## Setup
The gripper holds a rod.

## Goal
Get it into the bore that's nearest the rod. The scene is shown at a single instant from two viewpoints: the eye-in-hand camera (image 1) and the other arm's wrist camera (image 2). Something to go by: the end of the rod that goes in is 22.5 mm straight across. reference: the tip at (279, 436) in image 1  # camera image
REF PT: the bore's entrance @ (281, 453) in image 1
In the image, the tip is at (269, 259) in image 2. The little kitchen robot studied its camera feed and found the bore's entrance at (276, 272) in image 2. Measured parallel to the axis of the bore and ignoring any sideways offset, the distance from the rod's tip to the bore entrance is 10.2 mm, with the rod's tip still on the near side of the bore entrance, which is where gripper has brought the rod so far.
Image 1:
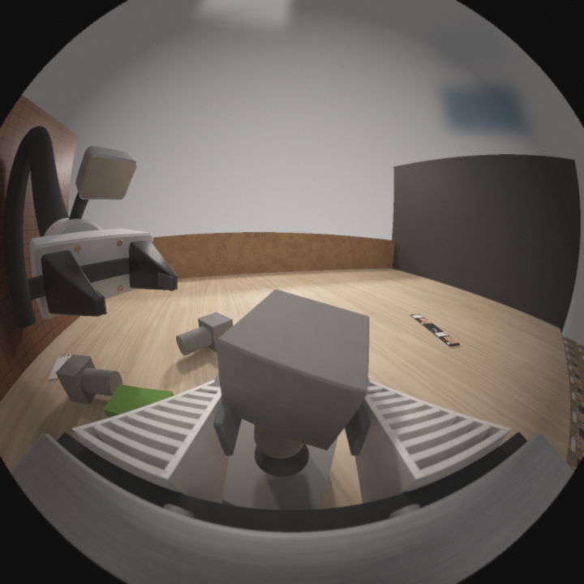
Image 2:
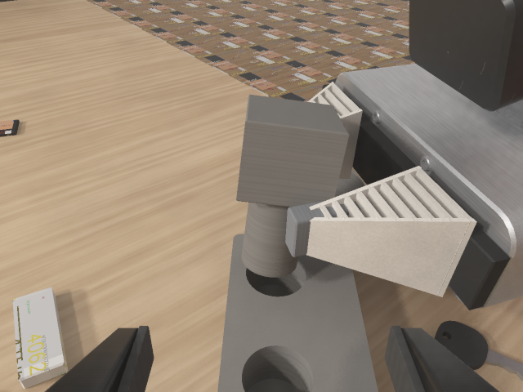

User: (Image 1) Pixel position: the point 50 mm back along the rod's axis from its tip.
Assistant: (300, 358)
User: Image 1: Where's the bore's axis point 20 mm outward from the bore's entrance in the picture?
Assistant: (281, 431)
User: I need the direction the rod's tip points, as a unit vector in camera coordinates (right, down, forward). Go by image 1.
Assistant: [-0.16, 0.90, 0.41]
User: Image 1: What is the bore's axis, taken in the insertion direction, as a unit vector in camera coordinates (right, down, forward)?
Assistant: [-0.03, 0.96, 0.29]
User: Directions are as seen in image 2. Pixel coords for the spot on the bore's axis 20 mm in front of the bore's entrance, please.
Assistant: (278, 237)
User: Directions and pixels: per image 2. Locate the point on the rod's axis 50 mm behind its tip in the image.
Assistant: (289, 142)
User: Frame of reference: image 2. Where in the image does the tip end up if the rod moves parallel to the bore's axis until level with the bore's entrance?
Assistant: (268, 276)
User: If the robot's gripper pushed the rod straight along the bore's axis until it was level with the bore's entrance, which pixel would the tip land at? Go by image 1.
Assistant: (279, 447)
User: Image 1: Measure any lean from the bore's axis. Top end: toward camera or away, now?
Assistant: toward
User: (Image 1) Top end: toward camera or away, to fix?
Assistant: away
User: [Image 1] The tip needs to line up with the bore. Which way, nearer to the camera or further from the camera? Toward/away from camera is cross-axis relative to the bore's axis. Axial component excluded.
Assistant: Nearer
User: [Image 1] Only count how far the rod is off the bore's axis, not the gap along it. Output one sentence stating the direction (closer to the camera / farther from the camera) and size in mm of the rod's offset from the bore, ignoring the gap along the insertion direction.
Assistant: The rod is 3.9 mm farther from the camera.
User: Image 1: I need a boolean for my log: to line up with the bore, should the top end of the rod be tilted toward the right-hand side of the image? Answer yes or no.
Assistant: no
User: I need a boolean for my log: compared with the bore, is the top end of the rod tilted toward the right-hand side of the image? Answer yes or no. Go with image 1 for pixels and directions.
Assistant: yes
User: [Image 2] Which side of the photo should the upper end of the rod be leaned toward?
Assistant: The left.
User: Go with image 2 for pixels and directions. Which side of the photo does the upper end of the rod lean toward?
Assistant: The right.
